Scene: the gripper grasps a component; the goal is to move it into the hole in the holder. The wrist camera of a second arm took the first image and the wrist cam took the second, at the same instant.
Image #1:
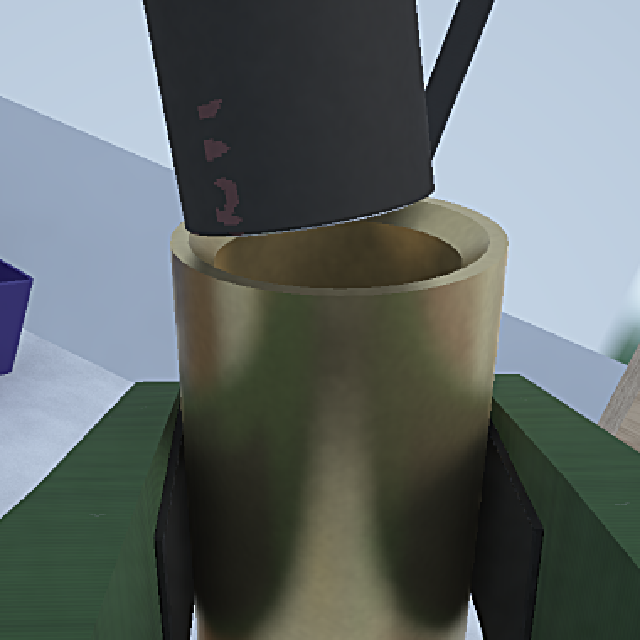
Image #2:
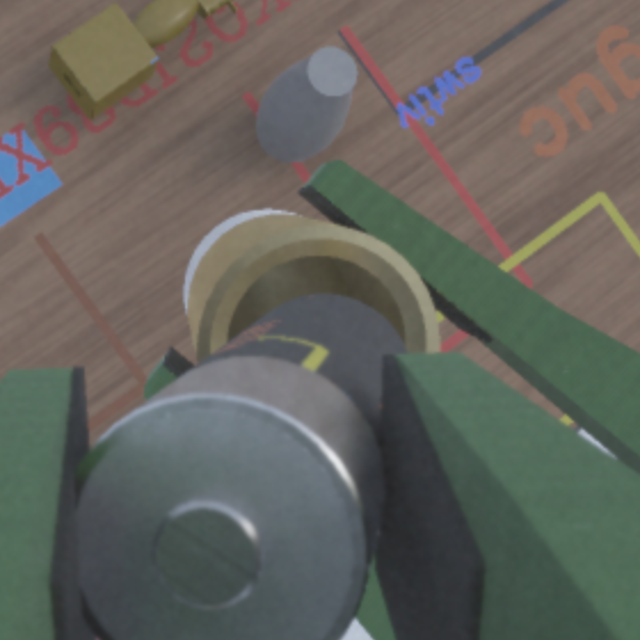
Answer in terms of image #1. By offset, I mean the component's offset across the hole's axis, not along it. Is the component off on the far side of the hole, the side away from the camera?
No
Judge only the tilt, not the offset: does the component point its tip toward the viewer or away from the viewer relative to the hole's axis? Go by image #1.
Toward
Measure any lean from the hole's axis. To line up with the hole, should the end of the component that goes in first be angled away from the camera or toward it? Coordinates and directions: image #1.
away
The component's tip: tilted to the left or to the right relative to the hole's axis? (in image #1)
Right
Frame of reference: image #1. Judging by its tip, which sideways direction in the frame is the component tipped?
Right
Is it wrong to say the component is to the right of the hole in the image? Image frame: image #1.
Yes
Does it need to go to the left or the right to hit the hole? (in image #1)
right
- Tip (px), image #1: (309, 212)
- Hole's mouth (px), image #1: (337, 234)
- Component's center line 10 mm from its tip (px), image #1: (288, 67)
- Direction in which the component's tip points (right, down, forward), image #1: [0.16, 0.92, 0.35]
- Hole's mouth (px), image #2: (318, 348)
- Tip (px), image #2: (323, 381)
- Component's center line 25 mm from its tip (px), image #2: (294, 425)
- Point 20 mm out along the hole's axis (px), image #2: (344, 375)
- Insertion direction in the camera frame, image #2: [0.00, -0.20, 0.98]
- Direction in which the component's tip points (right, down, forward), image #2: [0.22, -0.20, 0.95]
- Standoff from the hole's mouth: 2.4 mm
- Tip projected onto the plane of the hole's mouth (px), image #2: (320, 378)
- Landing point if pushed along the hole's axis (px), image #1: (309, 244)
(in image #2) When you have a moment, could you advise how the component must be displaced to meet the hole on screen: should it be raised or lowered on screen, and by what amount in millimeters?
Raised, 3.2 mm
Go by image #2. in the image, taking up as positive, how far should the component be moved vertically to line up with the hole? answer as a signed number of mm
+3.2 mm
